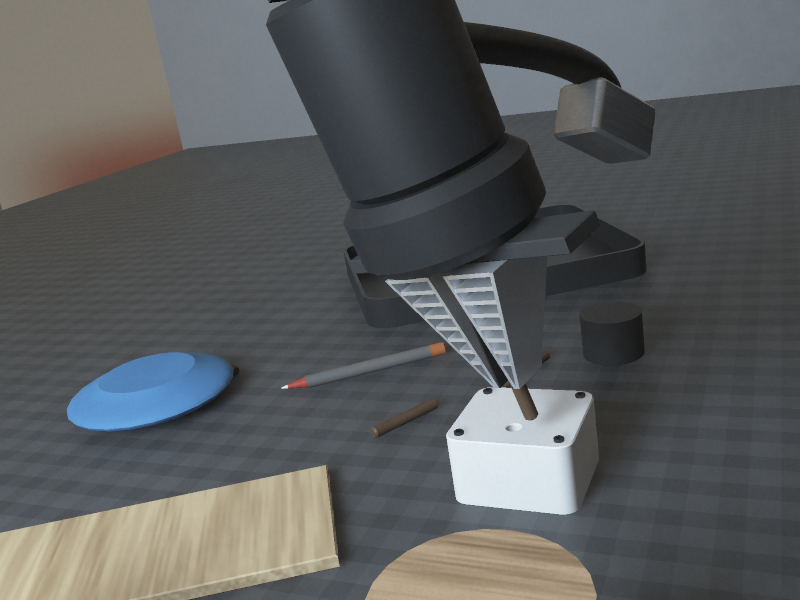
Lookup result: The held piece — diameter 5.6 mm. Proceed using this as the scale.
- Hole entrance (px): [513, 427]
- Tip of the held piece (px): [532, 417]
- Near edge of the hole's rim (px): [514, 431]
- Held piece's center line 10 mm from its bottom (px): [522, 396]
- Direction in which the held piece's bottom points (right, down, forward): [0.40, 0.86, 0.32]
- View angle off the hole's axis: 62.0°
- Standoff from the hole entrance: 6 mm
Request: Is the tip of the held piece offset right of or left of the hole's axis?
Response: Right
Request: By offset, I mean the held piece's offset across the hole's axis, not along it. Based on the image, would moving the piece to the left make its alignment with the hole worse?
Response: No
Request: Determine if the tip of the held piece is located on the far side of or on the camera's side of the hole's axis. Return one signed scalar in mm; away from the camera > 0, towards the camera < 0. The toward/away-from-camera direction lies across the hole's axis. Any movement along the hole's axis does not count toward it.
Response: -6
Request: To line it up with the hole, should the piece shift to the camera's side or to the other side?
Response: the other side
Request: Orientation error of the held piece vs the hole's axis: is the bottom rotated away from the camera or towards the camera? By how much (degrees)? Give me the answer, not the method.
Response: 2.9° away
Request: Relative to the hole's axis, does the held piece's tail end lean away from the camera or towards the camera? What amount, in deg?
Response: 2.9° towards
